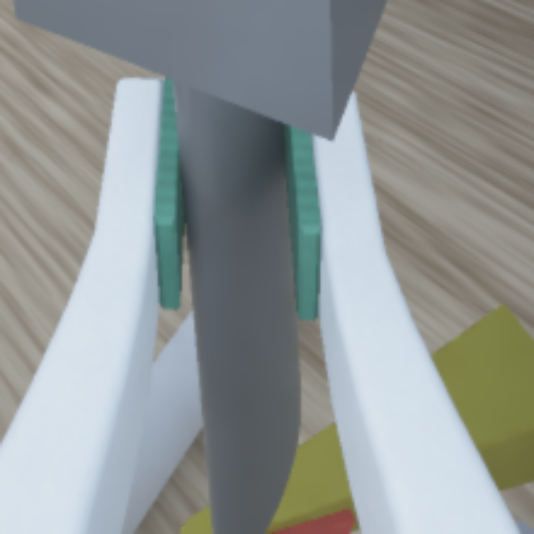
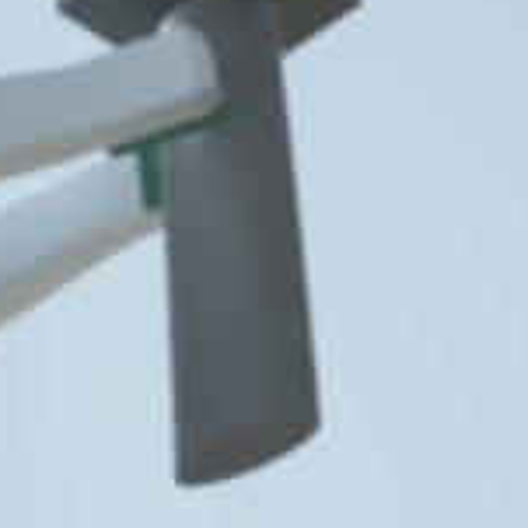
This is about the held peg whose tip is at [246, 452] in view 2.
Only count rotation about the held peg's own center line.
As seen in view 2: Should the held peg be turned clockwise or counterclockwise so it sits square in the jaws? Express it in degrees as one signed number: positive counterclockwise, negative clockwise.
-25
